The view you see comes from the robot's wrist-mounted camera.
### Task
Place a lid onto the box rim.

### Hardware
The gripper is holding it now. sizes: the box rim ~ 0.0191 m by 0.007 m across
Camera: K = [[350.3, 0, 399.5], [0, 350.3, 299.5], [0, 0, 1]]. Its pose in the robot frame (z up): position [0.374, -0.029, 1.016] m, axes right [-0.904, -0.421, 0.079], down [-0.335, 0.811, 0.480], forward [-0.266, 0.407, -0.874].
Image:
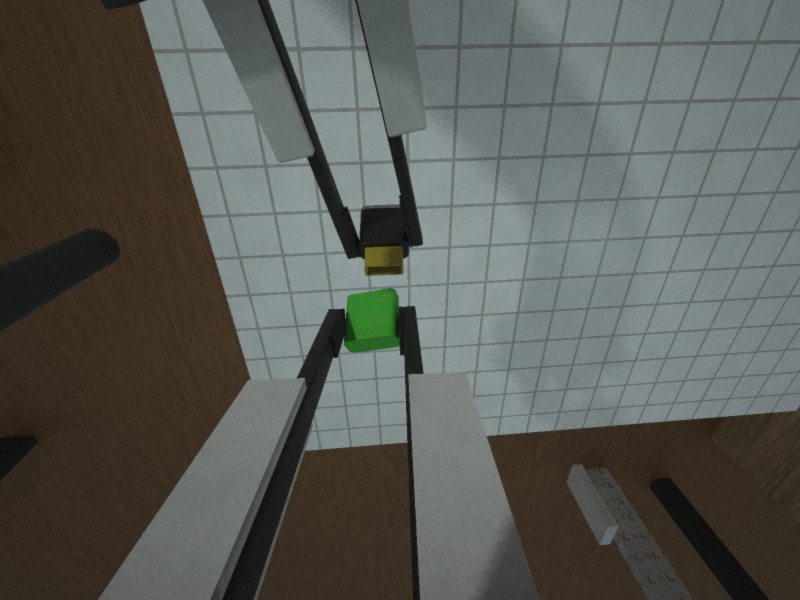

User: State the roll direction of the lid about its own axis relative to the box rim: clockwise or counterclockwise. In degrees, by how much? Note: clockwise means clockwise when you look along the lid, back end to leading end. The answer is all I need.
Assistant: Counterclockwise, 12°
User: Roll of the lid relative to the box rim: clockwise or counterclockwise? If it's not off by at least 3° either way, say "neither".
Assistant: Counterclockwise
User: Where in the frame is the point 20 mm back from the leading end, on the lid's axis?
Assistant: (372, 336)
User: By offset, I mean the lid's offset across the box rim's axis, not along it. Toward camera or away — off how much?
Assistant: 3.0 mm toward the camera.
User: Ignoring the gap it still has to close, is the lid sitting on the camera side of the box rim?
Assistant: Yes
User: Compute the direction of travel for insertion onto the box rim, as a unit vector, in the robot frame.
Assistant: [0.14, -0.41, -0.90]
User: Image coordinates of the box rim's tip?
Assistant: (384, 270)
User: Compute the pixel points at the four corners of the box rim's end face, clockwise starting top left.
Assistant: (364, 266), (403, 265), (403, 274), (365, 275)
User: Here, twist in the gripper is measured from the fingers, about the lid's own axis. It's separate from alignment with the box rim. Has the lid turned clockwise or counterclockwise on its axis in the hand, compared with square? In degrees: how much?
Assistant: Counterclockwise, 12°
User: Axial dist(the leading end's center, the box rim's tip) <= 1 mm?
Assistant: No
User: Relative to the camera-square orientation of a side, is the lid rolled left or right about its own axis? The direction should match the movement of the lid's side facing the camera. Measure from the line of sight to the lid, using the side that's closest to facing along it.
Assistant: Left
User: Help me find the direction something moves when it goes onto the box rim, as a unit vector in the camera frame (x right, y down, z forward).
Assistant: [-0.03, -0.81, 0.59]
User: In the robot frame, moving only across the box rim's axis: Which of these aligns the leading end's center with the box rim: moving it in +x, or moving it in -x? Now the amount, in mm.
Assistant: -x, 5.6 mm
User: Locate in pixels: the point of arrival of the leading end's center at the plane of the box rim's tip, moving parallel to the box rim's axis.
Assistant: (374, 266)
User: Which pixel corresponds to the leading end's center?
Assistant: (373, 297)
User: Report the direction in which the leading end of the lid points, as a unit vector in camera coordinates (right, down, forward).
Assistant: [-0.02, -0.81, 0.58]
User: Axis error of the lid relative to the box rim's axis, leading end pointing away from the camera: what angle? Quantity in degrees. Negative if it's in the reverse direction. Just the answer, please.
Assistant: 0
